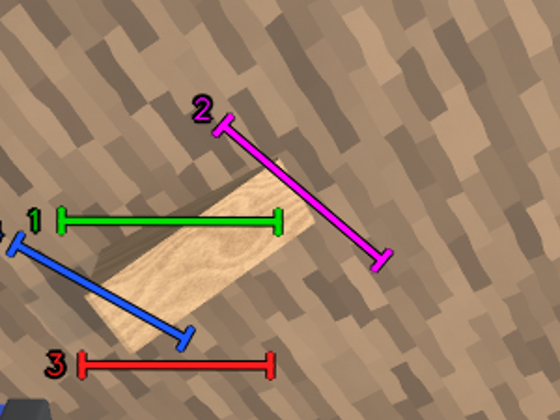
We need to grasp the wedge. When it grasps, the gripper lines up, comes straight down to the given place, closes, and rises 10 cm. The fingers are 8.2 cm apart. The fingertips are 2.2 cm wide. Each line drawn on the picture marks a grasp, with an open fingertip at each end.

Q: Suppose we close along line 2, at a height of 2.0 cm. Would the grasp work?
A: No
